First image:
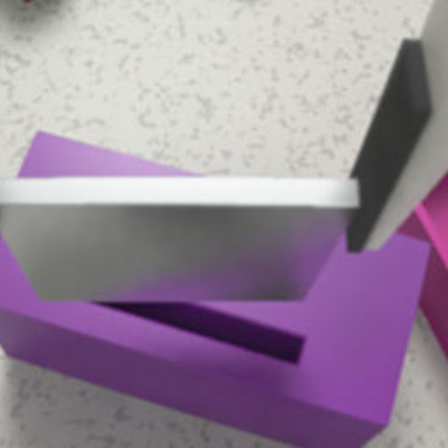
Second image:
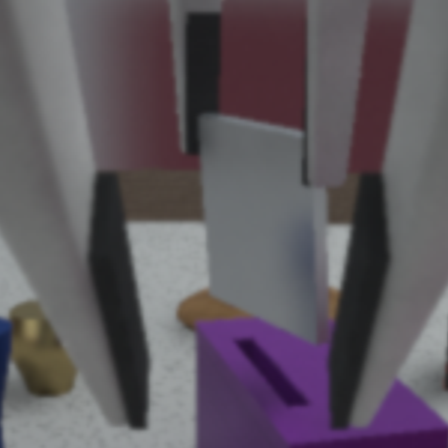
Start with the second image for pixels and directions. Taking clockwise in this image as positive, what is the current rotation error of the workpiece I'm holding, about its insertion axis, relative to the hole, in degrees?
-17.8°
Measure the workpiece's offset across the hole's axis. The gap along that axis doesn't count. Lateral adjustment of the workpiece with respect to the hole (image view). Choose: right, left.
Right
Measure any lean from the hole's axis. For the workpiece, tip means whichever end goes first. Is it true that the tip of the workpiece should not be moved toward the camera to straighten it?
No
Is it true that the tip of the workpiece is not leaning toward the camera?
Yes
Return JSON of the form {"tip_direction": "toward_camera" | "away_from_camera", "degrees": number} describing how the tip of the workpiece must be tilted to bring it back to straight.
{"tip_direction": "toward_camera", "degrees": 2.9}
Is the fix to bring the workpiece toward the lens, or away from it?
Toward the lens, 1.3 mm.
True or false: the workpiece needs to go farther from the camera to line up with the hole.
False
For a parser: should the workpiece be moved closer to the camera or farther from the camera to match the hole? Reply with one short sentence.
It should be moved closer to the camera.
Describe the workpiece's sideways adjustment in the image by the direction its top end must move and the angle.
Right, 3.8°
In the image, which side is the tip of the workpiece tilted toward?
Right
